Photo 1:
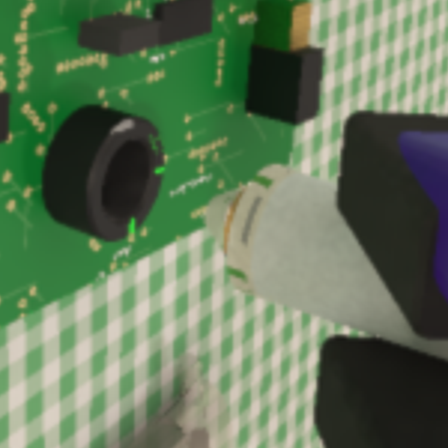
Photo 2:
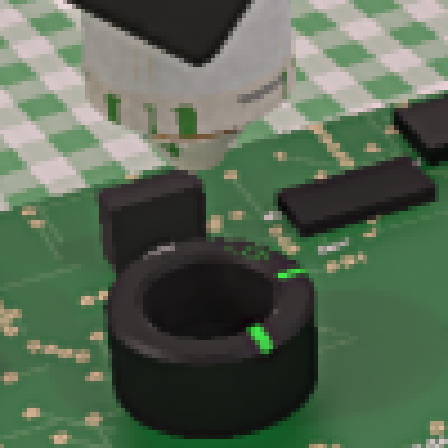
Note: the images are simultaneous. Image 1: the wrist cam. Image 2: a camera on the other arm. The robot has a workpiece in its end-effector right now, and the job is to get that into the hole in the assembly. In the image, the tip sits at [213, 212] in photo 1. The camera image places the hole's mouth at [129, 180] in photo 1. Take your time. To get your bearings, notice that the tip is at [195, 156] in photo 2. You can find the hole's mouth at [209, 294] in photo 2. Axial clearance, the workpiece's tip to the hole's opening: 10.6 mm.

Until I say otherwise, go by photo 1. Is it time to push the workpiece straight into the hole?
Yes. It's lined up and straight, so slide it straight in.
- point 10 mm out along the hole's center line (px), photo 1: [210, 207]
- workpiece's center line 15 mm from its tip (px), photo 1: [355, 259]
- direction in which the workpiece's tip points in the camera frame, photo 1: [-0.75, -0.17, 0.64]
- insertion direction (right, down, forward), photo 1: [-0.74, -0.17, 0.65]
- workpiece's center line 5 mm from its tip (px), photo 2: [190, 86]
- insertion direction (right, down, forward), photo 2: [0.01, 0.82, 0.57]
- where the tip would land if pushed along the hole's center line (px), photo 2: [206, 297]
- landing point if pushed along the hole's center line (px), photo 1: [127, 183]
